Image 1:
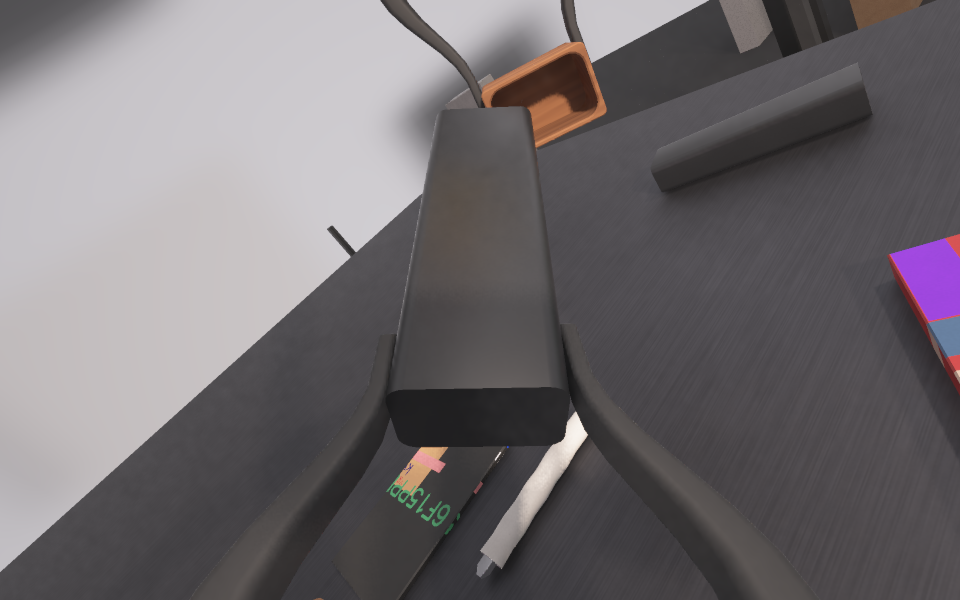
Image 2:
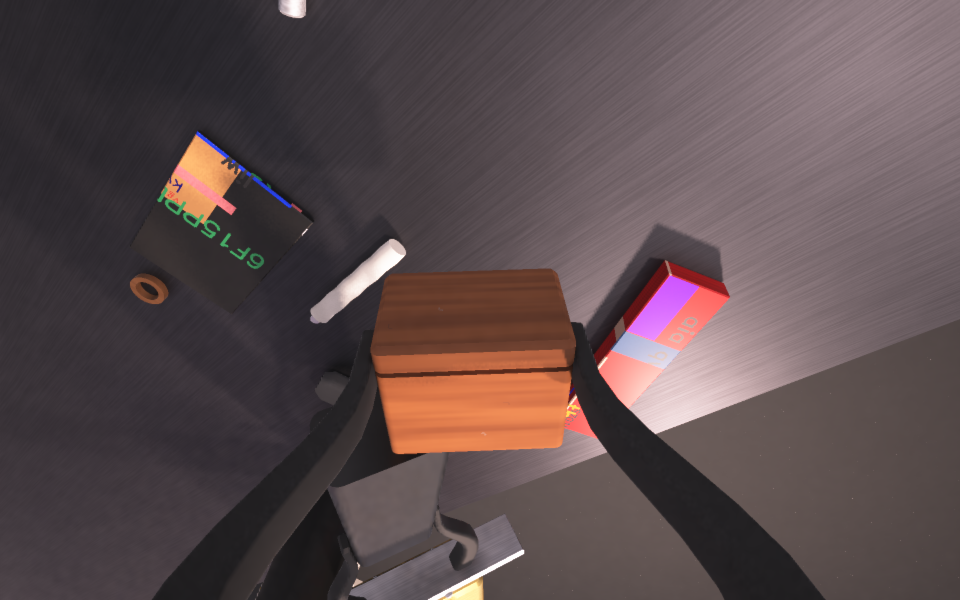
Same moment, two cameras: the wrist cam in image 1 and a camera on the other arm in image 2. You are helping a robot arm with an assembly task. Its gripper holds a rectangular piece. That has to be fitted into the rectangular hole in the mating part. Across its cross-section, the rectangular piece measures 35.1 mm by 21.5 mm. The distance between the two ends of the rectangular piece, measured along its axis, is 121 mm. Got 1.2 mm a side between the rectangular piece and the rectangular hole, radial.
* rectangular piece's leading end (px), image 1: (484, 135)
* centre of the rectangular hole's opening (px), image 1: (544, 103)
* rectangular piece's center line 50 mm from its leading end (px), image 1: (482, 212)
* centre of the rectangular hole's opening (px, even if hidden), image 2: (476, 406)
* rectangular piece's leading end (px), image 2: (382, 428)
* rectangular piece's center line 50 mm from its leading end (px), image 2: (386, 483)
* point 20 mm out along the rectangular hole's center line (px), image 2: (477, 451)
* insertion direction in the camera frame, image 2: [-0.02, -0.79, -0.61]
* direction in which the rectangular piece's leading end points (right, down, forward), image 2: [0.13, -0.60, -0.79]
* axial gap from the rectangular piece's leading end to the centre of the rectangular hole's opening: 7 mm
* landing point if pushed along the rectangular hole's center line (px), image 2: (379, 411)
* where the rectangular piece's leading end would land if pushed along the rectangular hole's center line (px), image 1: (484, 132)
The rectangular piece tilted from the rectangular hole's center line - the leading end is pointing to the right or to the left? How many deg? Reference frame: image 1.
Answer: 0°
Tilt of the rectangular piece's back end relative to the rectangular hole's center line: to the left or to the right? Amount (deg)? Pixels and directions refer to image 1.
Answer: 0°
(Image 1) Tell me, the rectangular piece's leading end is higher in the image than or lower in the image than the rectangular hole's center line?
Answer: lower
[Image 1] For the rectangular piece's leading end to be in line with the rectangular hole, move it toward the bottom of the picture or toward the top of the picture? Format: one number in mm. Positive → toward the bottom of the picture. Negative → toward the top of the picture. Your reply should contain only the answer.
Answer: -11
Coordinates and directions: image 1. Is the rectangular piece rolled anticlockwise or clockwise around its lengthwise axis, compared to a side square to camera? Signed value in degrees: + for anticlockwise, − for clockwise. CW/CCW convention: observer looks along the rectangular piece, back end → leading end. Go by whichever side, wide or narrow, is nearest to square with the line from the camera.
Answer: 4
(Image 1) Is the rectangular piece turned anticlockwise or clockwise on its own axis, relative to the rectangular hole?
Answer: clockwise
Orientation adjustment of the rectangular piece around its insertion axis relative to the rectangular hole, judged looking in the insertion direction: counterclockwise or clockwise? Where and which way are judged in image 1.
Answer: counterclockwise
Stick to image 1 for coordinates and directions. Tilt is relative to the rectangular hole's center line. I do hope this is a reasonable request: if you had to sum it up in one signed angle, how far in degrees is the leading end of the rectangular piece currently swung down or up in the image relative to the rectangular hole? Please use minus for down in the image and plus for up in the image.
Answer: +17°
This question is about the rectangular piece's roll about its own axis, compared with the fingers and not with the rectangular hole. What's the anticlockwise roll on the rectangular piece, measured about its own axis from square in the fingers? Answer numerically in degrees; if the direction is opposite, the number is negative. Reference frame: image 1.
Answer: 1
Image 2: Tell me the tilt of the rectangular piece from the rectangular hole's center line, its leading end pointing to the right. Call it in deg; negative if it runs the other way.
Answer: 6
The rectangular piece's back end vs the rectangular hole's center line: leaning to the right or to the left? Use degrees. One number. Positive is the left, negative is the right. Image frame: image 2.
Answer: 6
